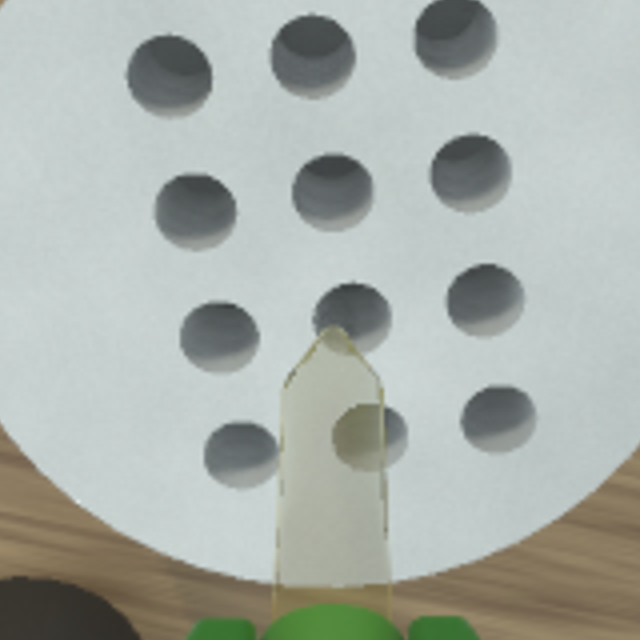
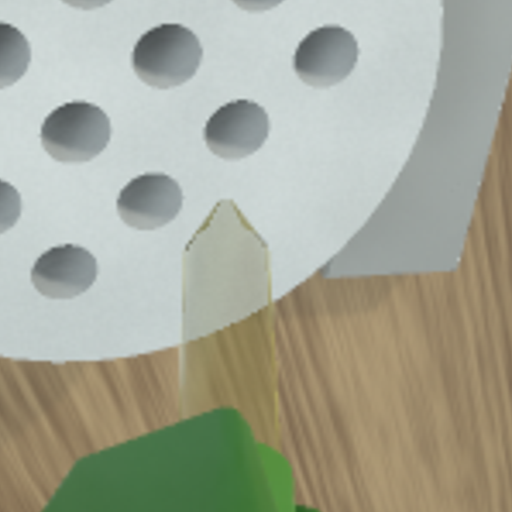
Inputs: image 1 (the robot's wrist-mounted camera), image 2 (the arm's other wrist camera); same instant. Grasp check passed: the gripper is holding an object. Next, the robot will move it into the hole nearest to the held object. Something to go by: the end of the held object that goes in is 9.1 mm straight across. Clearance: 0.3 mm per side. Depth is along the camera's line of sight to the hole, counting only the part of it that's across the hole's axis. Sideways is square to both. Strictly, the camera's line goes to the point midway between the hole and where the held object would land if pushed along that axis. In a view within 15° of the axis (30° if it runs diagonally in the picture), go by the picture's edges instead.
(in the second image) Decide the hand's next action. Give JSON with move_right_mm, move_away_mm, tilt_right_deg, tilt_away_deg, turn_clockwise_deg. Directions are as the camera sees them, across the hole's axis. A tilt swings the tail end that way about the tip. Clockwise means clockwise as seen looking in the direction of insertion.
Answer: {"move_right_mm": 2.1, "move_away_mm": 0.3, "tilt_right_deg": 17, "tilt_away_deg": -1, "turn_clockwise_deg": 0}
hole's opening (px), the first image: [333, 193]
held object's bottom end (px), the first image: [333, 335]
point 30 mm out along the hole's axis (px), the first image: [337, 288]
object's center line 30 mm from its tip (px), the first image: [332, 586]
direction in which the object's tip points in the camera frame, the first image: [-0.03, -0.61, 0.79]
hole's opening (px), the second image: [167, 56]
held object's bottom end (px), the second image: [225, 206]
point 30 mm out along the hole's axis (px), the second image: [226, 168]
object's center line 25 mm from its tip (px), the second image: [228, 380]
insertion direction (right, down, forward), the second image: [-0.29, -0.49, 0.82]
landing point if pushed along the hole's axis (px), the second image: [152, 62]
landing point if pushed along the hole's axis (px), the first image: [329, 209]
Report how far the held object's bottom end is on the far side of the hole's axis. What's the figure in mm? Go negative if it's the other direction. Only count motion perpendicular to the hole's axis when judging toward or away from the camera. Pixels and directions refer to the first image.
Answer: 2.0
